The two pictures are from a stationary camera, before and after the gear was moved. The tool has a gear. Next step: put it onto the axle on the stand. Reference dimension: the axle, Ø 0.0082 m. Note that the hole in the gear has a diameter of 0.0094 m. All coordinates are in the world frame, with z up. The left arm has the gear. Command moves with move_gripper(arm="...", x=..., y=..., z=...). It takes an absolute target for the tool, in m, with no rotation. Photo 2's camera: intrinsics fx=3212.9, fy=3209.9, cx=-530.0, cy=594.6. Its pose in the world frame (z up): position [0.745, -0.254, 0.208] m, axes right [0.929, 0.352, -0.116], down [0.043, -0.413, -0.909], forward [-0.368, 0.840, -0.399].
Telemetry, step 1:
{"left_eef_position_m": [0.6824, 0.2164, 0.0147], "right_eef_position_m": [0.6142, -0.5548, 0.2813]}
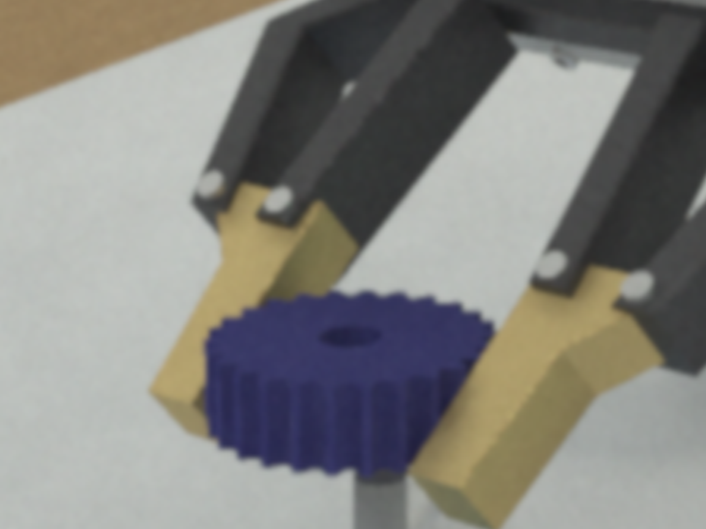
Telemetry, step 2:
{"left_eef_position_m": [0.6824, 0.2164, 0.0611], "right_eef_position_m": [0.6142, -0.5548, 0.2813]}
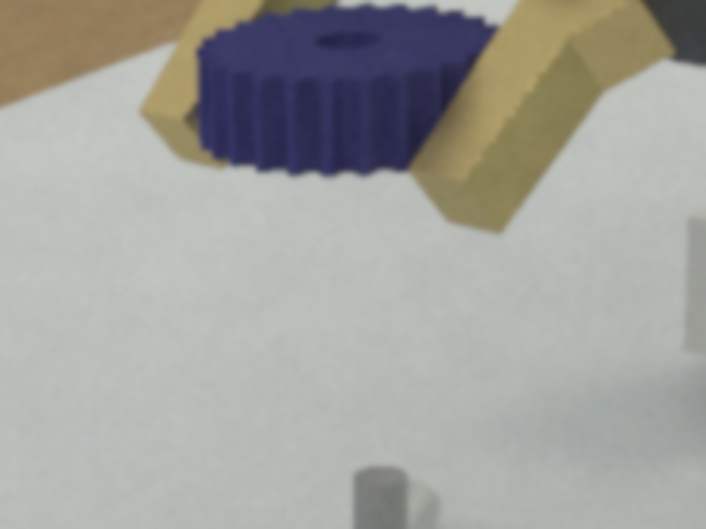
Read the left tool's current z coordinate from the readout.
0.0611
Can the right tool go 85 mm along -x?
move_gripper(arm="right", x=0.5292, y=-0.5548, z=0.2813)
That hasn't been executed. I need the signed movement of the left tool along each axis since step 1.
[0.0000, 0.0000, 0.0464]
